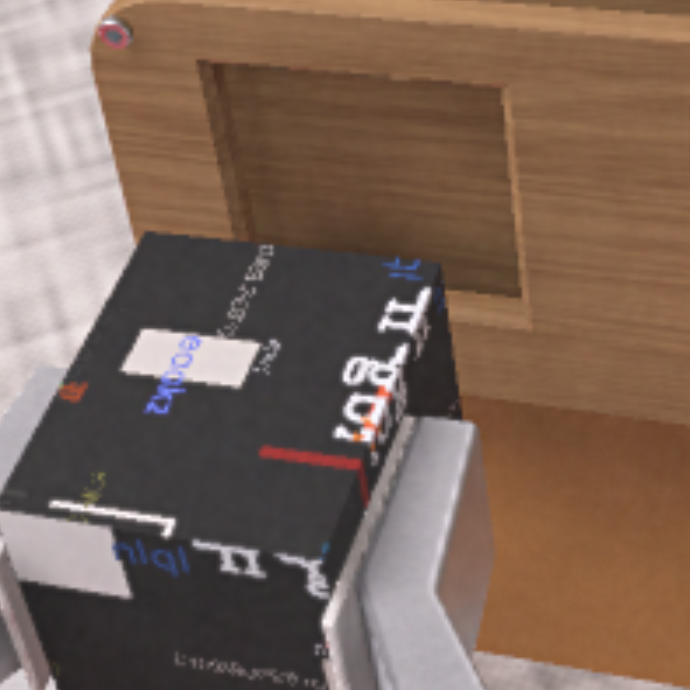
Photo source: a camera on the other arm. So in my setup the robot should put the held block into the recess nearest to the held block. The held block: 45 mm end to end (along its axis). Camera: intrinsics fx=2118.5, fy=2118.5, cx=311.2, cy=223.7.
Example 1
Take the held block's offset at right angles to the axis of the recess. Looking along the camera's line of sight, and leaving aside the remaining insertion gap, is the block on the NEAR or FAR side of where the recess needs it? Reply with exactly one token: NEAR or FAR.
FAR
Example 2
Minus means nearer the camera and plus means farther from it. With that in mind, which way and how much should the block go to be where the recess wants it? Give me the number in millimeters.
-4 mm
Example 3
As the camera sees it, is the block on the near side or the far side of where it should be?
the far side
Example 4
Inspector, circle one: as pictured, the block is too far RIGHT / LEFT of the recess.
Right
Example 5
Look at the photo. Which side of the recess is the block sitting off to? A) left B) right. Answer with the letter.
B
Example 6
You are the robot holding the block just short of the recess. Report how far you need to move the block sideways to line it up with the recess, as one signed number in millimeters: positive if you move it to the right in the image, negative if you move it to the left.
-2 mm
